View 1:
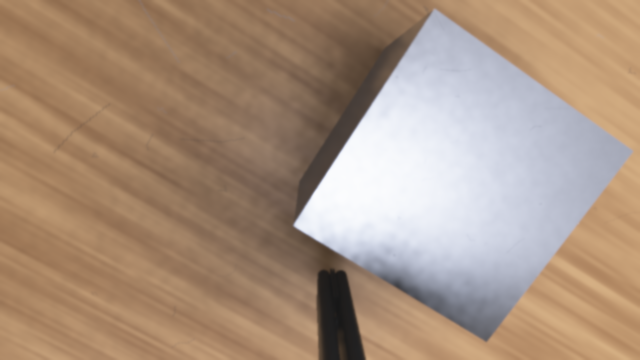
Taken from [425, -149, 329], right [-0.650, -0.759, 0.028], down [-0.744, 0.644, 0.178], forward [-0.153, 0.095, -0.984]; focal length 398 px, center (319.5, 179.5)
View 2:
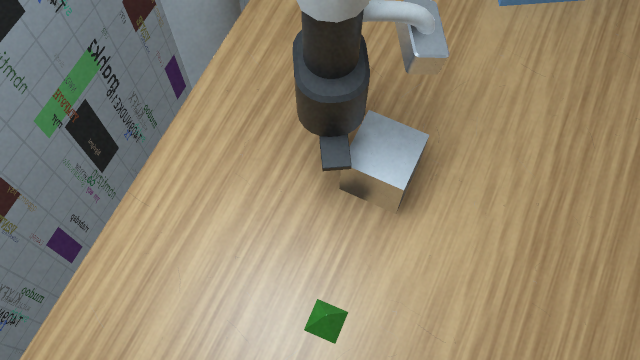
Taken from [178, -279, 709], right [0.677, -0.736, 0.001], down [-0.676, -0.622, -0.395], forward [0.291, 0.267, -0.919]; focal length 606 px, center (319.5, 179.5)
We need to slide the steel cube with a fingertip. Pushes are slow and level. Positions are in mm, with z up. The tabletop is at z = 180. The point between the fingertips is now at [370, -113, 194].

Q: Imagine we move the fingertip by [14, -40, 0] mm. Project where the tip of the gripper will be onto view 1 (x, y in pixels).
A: [393, 189]

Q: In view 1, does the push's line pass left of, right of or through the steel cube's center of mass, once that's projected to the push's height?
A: Through it

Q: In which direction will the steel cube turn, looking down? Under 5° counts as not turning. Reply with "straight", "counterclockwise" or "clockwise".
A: straight
